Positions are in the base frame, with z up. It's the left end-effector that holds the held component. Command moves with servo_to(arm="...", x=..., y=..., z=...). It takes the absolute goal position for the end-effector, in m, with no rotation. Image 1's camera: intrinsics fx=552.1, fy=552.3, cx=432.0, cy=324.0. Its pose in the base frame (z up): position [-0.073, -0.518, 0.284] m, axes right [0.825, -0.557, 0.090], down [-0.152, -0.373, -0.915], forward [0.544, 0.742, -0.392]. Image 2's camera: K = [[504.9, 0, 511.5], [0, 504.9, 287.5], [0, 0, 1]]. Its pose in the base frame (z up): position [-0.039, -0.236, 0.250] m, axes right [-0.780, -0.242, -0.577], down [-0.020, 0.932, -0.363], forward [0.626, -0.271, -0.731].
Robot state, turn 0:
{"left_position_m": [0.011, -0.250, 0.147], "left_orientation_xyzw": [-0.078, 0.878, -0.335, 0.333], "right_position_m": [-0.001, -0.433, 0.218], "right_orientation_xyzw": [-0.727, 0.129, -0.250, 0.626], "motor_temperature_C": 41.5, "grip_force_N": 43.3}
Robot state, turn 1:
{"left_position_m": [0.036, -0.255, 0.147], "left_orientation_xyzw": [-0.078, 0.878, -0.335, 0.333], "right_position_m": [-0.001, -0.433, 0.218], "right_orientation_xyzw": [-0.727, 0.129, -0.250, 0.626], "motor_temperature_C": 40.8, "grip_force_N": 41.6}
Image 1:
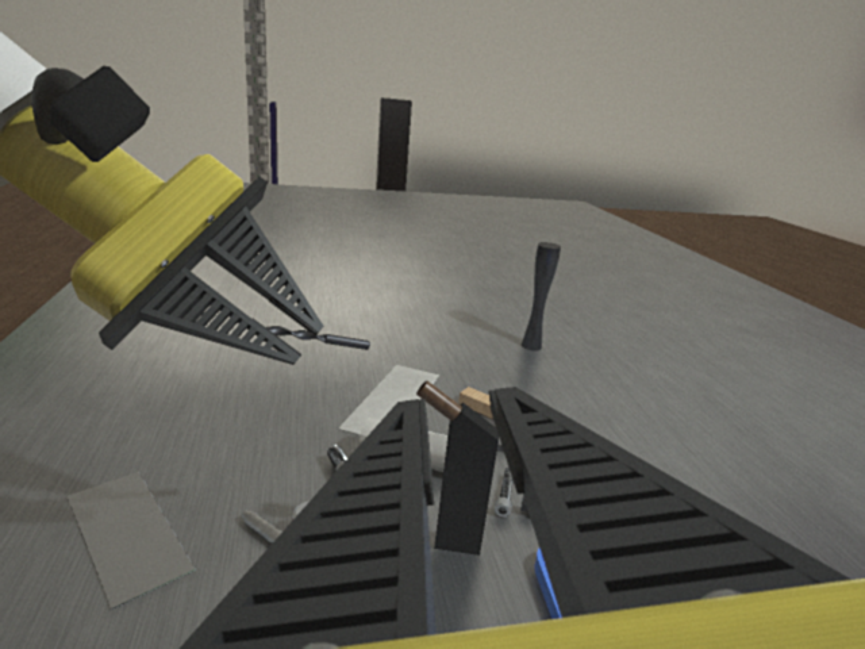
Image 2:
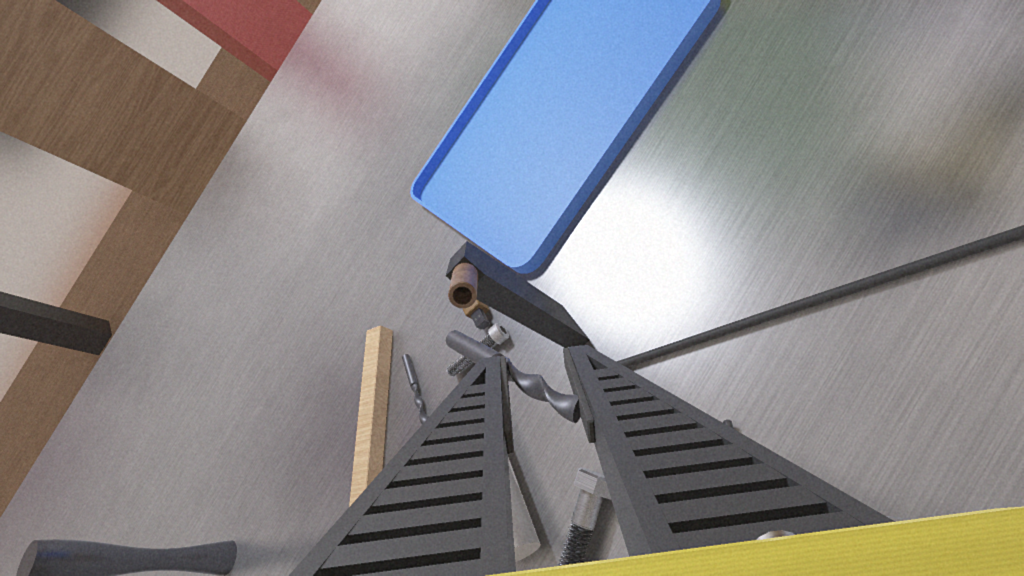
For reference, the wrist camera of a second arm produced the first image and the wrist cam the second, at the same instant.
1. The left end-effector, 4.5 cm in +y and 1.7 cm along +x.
servo_to(arm="left", x=0.053, y=-0.210, z=0.147)

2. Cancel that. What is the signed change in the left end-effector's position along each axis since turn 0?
[0.025, -0.005, 0.000]

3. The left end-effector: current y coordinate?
-0.255
